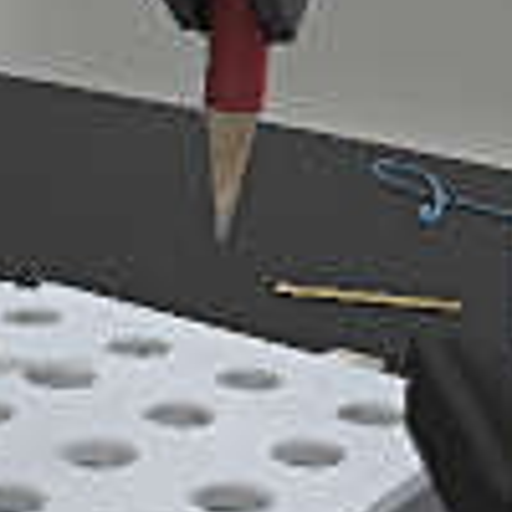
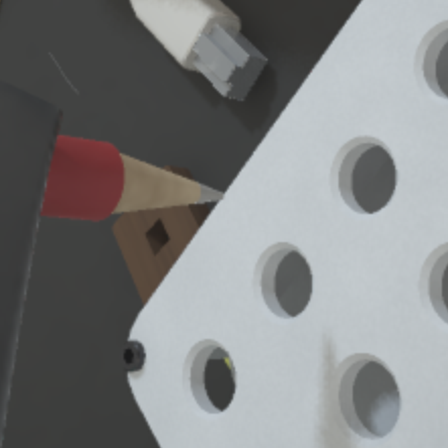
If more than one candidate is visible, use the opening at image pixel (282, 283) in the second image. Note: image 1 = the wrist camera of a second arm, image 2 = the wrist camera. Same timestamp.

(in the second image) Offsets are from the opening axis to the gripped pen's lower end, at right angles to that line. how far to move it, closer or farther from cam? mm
farther, 6.6 mm
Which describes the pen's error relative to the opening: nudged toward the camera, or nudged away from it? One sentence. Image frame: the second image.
It's nudged toward the camera.
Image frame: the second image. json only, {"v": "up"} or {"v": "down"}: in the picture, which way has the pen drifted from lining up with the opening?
{"v": "up"}
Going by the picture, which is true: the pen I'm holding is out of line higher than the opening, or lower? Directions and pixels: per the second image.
higher
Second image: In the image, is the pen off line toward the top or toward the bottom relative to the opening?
Toward the top
